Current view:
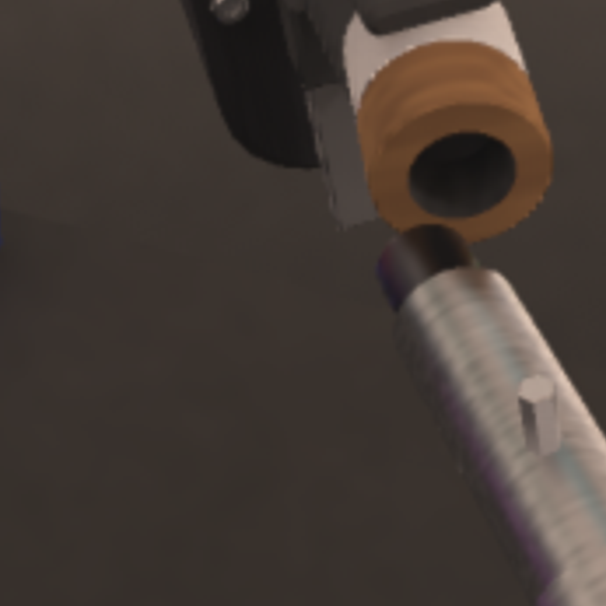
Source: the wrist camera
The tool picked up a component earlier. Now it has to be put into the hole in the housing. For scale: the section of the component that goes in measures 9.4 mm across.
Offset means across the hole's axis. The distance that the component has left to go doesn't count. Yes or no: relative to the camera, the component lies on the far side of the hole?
Yes
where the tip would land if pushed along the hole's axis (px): (418, 251)
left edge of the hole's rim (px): (408, 189)
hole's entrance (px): (462, 176)
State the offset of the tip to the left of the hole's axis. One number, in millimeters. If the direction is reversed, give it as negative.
5.8
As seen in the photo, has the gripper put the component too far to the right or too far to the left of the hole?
It has put it too far to the left.
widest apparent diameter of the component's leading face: 91 px
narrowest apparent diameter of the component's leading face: 67 px
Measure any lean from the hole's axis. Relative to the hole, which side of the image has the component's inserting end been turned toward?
Left
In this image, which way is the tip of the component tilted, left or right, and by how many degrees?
Left, 11 degrees
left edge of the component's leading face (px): (378, 277)
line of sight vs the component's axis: 42 deg
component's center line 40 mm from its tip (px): (586, 551)
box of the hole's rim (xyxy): [407, 131, 517, 218]
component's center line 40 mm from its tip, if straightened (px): (493, 582)
